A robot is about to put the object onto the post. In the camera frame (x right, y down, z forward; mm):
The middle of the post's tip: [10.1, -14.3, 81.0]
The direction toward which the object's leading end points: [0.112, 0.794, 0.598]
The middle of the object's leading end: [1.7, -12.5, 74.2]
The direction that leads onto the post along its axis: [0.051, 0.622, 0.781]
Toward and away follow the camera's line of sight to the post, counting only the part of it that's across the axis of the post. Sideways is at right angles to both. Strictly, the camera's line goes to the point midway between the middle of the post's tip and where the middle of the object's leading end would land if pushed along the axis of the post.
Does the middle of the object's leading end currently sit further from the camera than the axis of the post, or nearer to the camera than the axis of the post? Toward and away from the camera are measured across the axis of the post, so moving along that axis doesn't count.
nearer
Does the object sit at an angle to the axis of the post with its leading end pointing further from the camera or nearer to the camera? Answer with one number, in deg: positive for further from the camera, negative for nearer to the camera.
-14
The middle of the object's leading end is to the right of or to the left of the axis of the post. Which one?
left
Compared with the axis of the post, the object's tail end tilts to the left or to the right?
left
